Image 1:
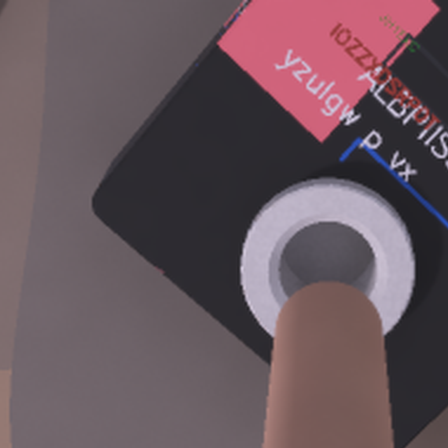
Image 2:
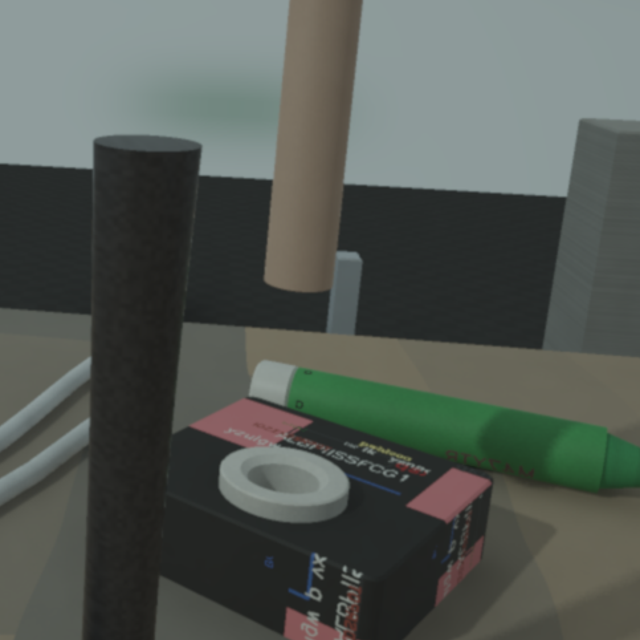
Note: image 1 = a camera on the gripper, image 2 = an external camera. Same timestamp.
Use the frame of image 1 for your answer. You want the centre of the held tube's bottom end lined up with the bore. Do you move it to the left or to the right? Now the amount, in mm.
0.2 mm left
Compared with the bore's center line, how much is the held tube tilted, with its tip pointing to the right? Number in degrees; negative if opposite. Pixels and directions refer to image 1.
0
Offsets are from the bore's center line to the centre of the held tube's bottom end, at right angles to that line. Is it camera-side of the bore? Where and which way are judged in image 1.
Yes.
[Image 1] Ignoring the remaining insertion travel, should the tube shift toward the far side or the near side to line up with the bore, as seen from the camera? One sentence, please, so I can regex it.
It should shift toward the far side.
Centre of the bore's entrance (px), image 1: (327, 273)
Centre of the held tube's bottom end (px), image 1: (329, 334)
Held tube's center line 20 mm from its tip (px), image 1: (328, 392)
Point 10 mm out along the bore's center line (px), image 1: (327, 294)
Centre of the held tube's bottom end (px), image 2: (298, 282)
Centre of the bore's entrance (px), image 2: (284, 473)
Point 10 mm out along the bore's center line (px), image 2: (288, 429)
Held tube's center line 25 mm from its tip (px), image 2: (310, 163)
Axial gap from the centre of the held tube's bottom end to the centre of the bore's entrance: 40.9 mm
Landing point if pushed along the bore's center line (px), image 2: (280, 463)
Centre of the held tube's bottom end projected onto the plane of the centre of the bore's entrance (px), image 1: (329, 244)
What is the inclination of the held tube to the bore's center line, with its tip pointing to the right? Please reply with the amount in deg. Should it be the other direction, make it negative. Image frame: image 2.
0
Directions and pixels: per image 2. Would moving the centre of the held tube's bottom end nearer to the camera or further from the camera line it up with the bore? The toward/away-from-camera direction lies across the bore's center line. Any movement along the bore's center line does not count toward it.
Nearer
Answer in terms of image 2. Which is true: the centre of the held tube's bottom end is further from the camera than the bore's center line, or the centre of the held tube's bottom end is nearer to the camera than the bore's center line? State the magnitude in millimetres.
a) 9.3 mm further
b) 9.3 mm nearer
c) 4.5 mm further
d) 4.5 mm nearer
c
